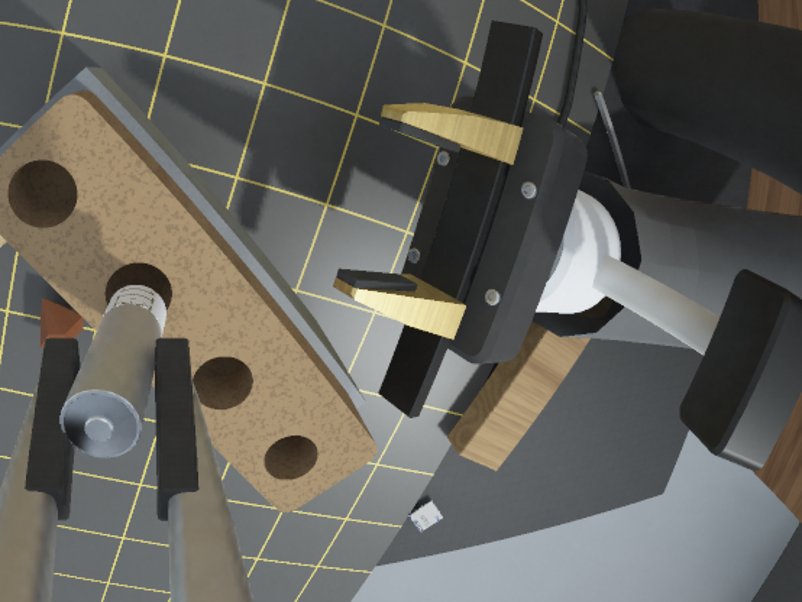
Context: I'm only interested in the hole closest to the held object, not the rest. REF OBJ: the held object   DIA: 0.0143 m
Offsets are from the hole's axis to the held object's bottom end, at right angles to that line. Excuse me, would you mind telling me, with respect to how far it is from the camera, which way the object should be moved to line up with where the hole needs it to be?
Nearer the camera

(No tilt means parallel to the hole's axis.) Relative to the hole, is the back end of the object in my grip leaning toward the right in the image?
No

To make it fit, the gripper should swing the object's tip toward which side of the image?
Left

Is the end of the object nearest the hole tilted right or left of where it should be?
right
